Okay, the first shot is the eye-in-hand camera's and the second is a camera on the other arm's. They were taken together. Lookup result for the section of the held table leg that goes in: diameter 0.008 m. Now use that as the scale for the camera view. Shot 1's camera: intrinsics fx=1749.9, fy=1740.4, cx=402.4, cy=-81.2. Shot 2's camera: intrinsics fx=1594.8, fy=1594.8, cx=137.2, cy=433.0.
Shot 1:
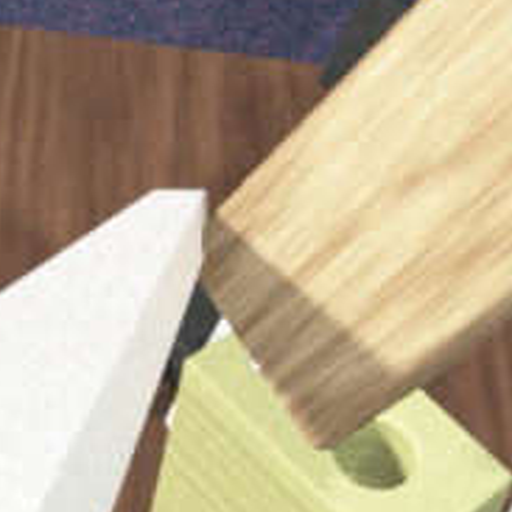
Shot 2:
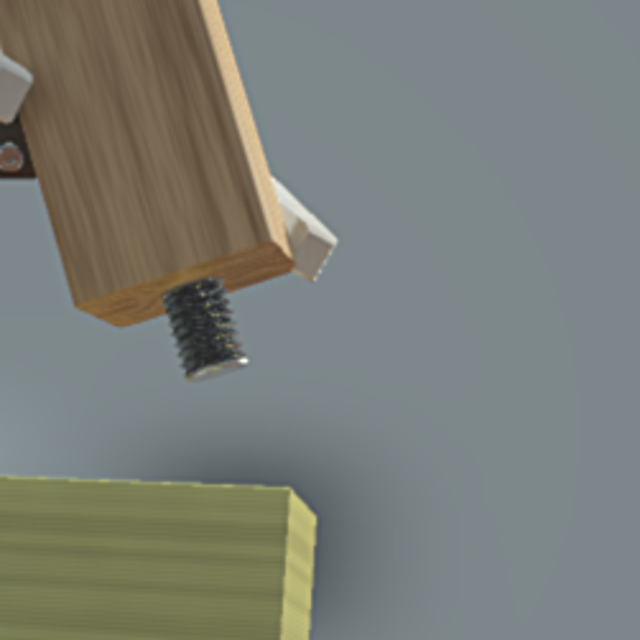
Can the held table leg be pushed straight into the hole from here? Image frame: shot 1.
No. Tilt the held table leg's rear end 21° to the left and 2° further from the camera, pivoting on its leading end. Shift the held table leg 13 mm to the right and 4 mm further from the camera. Then push it straight in.
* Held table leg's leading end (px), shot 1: [274, 350]
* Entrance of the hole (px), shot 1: [377, 450]
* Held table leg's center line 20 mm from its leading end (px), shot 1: [377, 257]
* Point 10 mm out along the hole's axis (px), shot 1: [396, 395]
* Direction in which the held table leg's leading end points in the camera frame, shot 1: [-0.53, 0.60, 0.60]
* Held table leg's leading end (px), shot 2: [217, 373]
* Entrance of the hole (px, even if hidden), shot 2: [105, 494]
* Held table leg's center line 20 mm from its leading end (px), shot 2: [168, 211]
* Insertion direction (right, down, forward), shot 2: [-0.08, 0.98, -0.18]
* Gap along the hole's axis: 16 mm
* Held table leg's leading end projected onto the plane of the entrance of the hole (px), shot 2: [206, 512]
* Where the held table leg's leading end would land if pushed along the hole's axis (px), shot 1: [249, 445]
